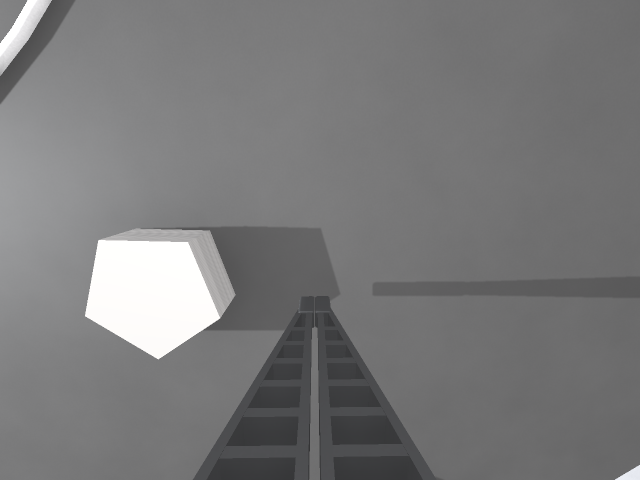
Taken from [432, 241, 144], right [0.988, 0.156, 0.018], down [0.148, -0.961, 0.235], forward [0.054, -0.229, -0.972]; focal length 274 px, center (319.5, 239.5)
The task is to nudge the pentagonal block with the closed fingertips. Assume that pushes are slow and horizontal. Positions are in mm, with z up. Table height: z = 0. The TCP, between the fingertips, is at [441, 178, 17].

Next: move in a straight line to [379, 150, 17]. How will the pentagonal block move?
It slides, and turns clockwise by about 15° (seen from above).

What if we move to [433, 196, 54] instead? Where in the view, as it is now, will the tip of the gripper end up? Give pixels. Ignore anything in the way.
[298, 301]

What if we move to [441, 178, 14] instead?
[314, 300]
